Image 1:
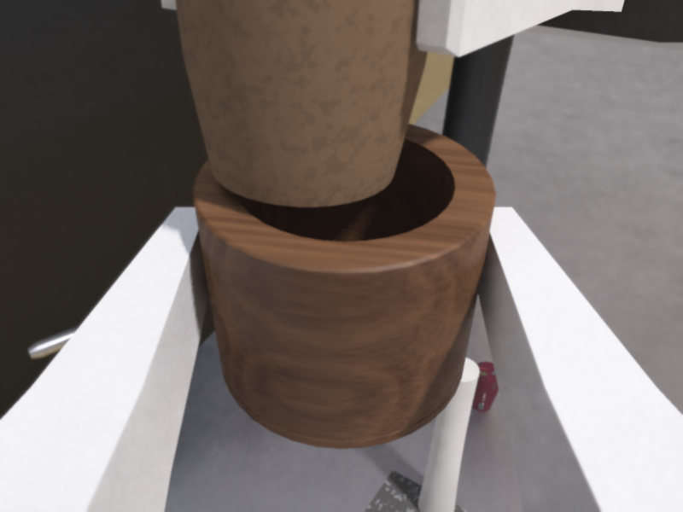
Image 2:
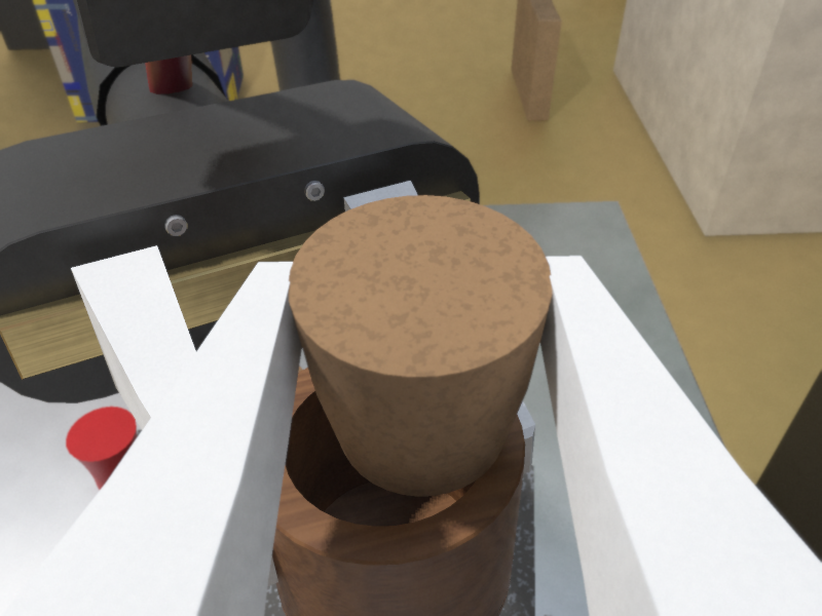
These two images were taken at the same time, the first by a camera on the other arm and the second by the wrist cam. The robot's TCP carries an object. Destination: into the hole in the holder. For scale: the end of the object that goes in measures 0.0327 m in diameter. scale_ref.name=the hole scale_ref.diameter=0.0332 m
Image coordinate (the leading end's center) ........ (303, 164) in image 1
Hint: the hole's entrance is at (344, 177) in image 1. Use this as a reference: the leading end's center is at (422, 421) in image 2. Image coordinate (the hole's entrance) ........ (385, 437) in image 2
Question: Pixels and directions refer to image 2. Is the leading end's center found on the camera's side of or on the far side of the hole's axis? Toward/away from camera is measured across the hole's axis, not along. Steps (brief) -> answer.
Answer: Image 2: leading end at (422, 421), hole at (385, 437)
Image 1: leading end at (303, 164), hole at (344, 177)
Let g be the gap along the axis, d the offset away from image 2's camera, and s the offset to the right in image 2
s ≈ 6.0 mm
In image 2 it looks 2.1 mm out along the axis: 0.65 g + 0.76 d - 0.03 s = 2.1
In image 1 it looks 1.8 mm out along the axis: 0.87 g - 0.46 d + 0.2 s = 1.8
Solving: g = 1.6 mm, d = 1.7 mm
=> Far side
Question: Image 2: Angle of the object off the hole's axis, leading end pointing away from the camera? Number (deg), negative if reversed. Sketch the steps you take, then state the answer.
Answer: If it were straight, the object would be seen about 41° from end-on
It's seen about 36° from end-on
Its back end leans 41 - 36 = 5° towards the camera, so its leading end points away from the camera
=> +5
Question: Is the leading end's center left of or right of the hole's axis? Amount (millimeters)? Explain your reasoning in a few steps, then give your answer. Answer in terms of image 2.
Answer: Leading end at (422, 421), hole at (385, 437)
Gap along the axis ≈ 1.5 mm
Pushed straight in, it lands at (422, 427)
Its miss has a component of 36.9 px right
Scale that way ≈ 6.1 px/mm
Offset = 36.9 / 6.1 = 6.0 mm
=> Right, 6.0 mm
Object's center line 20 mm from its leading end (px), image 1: (306, 26)
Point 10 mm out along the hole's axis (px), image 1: (345, 115)
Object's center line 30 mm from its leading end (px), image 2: (419, 289)
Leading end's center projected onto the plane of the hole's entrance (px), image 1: (303, 173)
